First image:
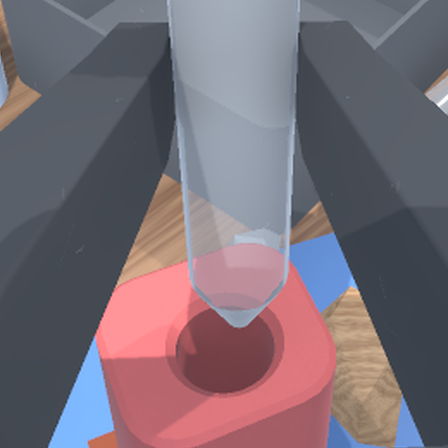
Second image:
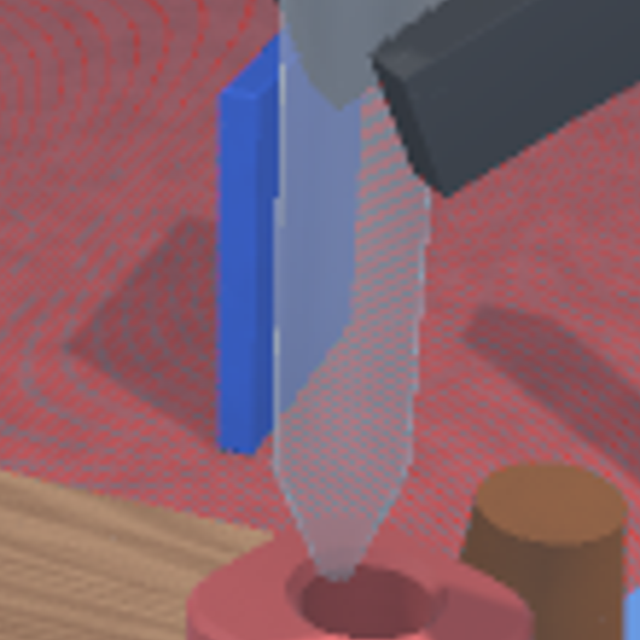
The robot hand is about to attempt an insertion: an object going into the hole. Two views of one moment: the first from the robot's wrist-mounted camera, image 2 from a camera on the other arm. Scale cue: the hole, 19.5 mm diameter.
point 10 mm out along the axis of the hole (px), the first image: (224, 314)
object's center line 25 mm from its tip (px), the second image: (343, 406)

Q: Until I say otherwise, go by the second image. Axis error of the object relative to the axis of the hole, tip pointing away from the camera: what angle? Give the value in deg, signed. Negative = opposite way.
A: 0
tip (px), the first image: (239, 317)
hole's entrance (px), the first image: (225, 342)
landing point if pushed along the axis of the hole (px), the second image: (334, 588)
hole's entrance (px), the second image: (367, 592)
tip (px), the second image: (334, 571)
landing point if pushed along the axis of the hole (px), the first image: (239, 325)
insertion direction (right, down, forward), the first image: [-0.05, 0.72, 0.69]
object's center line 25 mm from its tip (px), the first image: (238, 240)
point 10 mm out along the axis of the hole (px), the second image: (371, 530)
